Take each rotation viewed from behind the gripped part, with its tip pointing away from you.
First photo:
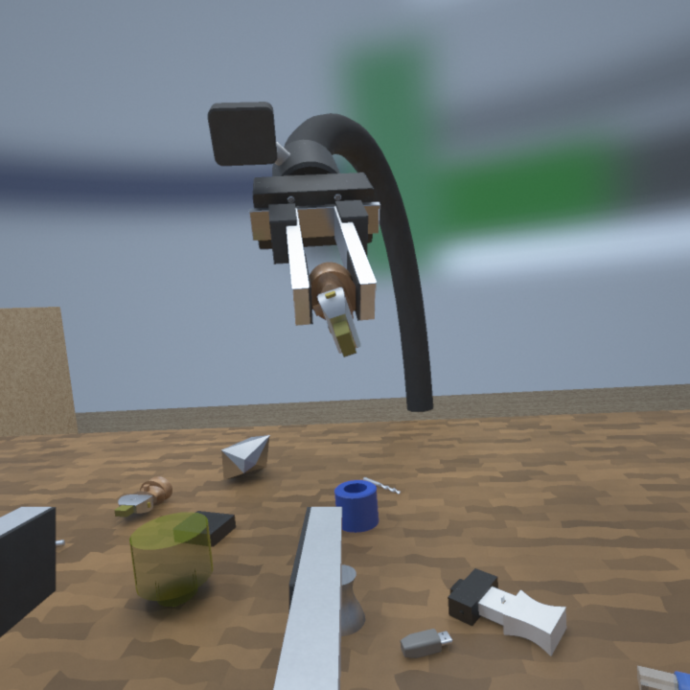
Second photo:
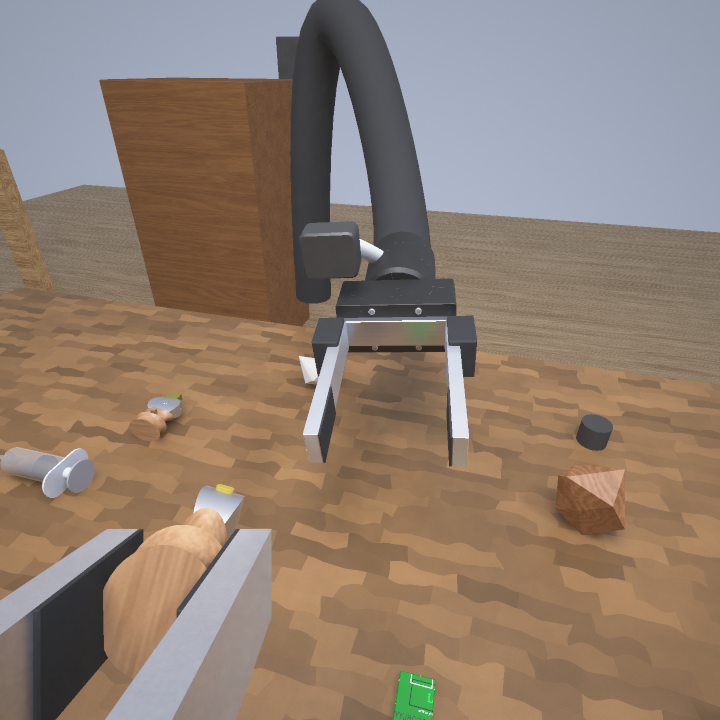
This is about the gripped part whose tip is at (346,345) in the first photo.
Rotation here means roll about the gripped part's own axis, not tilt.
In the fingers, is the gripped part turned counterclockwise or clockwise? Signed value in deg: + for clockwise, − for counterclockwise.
15.9
